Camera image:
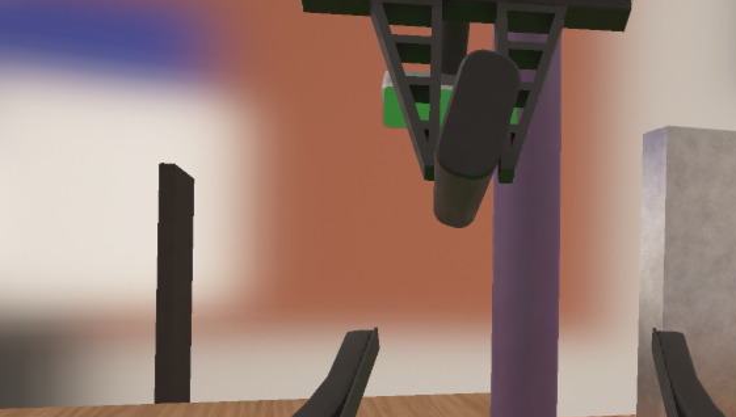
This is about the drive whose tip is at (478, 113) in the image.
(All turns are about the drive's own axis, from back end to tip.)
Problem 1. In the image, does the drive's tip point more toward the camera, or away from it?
toward
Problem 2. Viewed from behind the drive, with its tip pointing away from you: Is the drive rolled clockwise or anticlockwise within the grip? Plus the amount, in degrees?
15° anticlockwise
